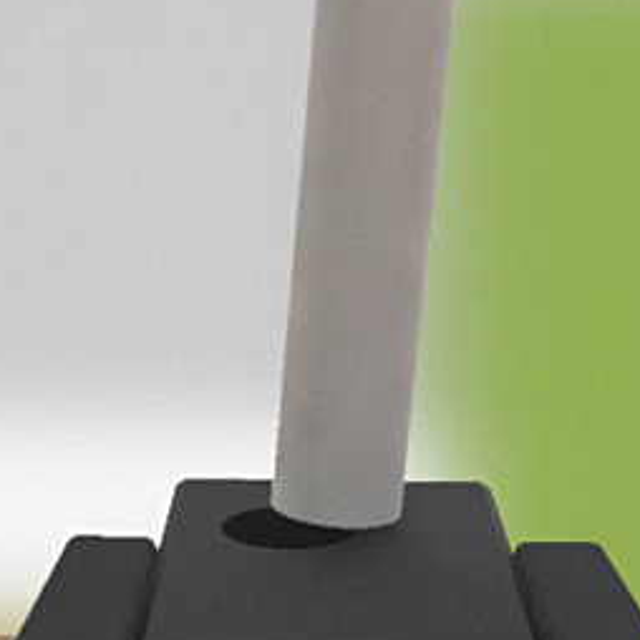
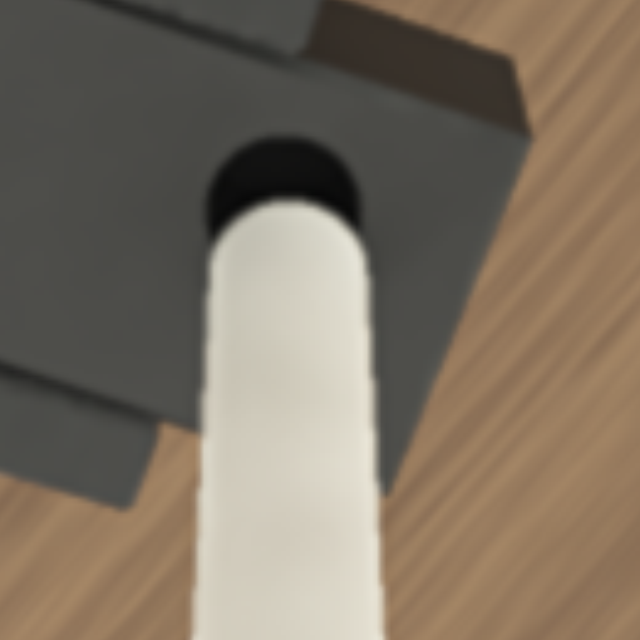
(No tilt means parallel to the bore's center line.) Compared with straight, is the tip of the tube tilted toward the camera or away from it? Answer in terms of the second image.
The tip is tilted 4° toward the camera.
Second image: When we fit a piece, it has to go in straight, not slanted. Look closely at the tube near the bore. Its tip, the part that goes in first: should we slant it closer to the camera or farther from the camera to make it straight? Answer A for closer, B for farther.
B
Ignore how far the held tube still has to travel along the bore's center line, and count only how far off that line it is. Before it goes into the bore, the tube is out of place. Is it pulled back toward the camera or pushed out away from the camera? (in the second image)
Pushed out
